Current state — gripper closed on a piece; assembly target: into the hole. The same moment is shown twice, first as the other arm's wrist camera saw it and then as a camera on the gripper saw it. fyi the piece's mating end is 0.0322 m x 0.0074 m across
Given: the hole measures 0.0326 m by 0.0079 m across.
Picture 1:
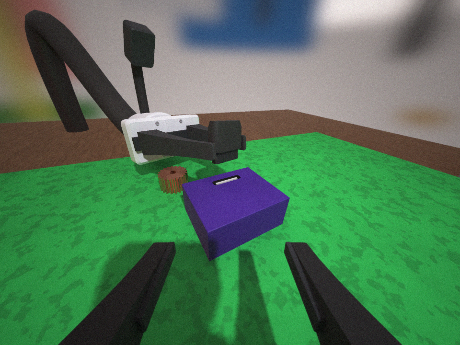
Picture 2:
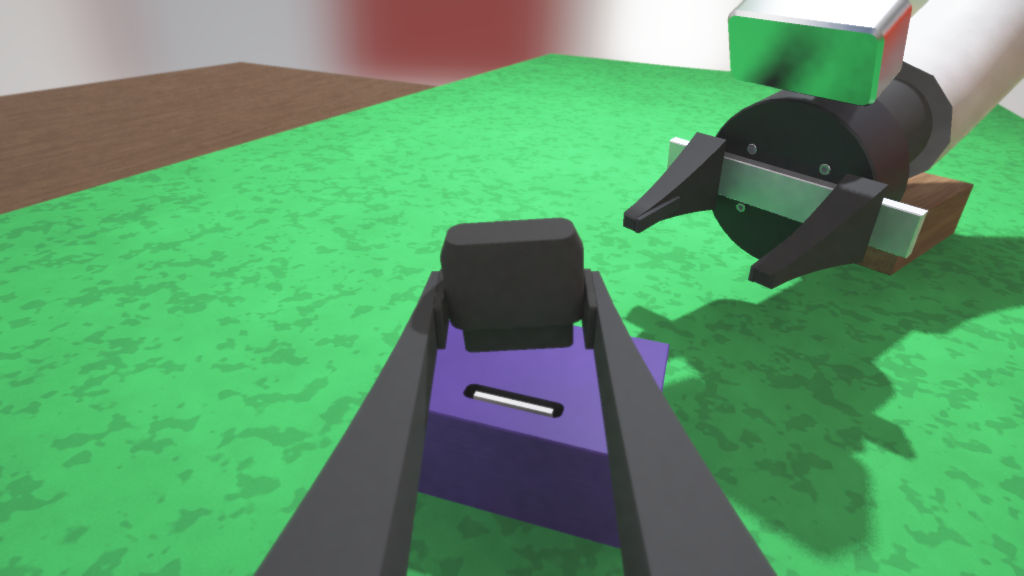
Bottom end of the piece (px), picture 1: [225, 160]
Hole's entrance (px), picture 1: [226, 179]
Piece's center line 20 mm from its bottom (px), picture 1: [225, 140]
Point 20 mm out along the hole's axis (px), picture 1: [227, 163]
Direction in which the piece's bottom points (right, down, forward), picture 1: [-0.01, 0.94, 0.34]
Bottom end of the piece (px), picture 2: [519, 342]
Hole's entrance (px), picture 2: [513, 400]
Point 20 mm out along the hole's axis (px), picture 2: [516, 347]
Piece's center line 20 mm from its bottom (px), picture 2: [514, 287]
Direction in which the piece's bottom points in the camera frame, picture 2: [0.07, 0.81, 0.59]
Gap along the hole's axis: 22.7 mm
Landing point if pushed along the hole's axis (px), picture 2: [515, 403]
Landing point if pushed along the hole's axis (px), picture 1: [225, 179]
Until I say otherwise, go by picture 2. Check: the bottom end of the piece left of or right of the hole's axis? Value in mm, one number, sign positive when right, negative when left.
0.8
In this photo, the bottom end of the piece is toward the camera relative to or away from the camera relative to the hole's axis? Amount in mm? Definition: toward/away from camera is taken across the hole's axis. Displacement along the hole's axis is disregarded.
1.5 mm toward
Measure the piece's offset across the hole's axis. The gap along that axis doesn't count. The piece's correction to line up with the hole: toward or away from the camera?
Away
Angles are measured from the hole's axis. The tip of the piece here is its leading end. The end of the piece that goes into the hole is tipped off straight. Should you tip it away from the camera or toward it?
toward
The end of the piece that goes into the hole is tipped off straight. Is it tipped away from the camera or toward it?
away
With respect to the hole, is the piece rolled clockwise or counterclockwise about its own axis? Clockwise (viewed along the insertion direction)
Counterclockwise
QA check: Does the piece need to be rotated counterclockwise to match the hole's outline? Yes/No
No
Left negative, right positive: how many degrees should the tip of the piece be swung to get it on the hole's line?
-6°
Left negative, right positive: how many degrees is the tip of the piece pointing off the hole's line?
6°
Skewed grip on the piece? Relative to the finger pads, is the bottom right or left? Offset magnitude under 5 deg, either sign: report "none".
none
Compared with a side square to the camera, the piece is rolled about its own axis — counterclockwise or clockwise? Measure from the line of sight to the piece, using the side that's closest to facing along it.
Clockwise
